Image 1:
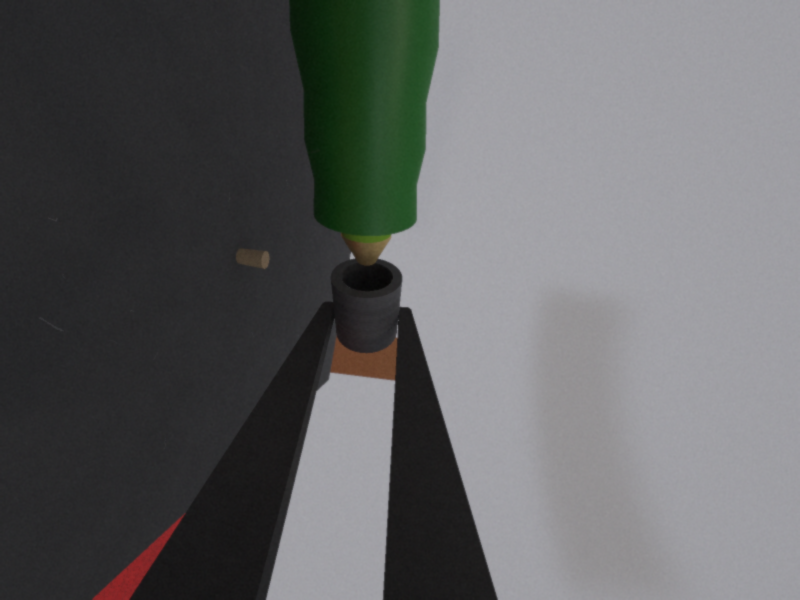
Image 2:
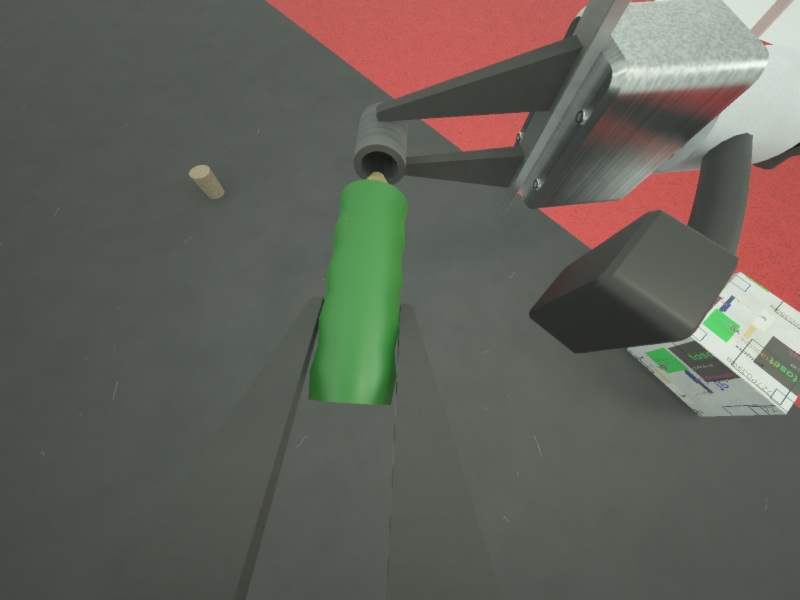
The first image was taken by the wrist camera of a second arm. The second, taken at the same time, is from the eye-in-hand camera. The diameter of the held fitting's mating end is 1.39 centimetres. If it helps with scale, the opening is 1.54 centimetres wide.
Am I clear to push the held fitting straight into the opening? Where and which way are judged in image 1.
Yes. It's lined up and straight, so guide it straight in.
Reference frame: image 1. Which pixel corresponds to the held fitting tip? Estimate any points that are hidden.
x=366, y=260
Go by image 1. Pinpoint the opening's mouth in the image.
x=367, y=275
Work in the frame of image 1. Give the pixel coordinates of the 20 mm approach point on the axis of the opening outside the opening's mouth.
x=367, y=212
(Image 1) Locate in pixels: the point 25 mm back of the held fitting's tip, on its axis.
x=366, y=170
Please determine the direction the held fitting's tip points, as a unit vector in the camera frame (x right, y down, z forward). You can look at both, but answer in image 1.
[-0.08, 0.77, 0.63]
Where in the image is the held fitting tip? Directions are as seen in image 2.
x=377, y=177
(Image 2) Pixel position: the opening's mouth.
x=379, y=167
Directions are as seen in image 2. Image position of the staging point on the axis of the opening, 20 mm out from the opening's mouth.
x=375, y=205
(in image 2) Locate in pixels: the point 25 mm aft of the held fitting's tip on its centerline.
x=371, y=227
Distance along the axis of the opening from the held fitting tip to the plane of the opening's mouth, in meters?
0.005 m
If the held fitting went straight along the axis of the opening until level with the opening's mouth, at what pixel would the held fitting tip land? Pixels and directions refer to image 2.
x=378, y=167
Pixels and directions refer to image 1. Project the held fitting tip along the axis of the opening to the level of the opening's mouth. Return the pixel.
x=366, y=274
